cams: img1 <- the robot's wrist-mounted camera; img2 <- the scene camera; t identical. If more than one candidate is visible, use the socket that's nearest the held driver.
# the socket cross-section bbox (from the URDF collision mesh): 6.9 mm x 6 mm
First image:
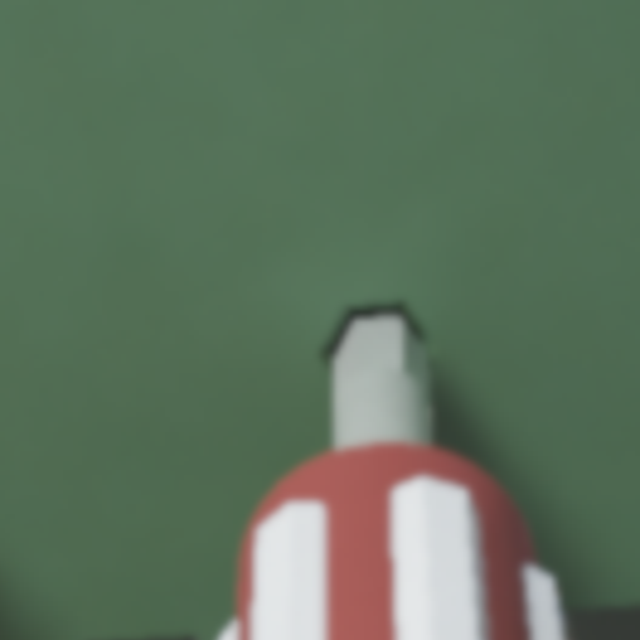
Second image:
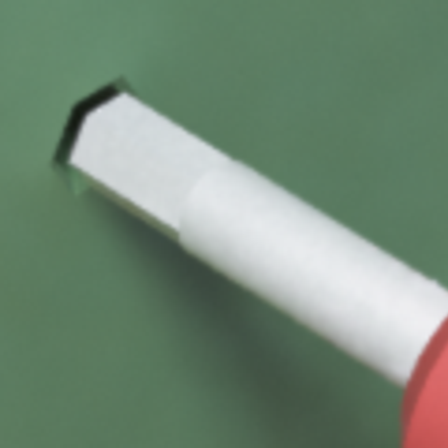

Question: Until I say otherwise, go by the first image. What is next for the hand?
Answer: It's lined up and straight, so guide it straight in.
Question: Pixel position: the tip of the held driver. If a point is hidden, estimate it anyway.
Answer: (381, 352)
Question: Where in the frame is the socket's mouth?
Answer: (378, 351)
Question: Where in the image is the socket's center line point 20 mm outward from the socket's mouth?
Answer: (380, 473)
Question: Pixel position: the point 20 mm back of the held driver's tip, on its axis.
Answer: (384, 474)
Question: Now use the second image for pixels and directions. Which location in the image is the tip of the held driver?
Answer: (102, 136)
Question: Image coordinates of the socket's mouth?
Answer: (98, 135)
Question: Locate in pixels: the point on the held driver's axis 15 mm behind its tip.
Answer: (272, 244)
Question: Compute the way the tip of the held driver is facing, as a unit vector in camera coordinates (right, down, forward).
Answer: [-0.71, -0.46, 0.54]
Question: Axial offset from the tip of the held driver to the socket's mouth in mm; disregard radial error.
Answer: 0.2 mm
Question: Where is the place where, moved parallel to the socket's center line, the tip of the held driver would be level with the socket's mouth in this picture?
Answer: (100, 135)
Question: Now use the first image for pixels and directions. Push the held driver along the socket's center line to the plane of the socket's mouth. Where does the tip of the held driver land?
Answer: (381, 351)
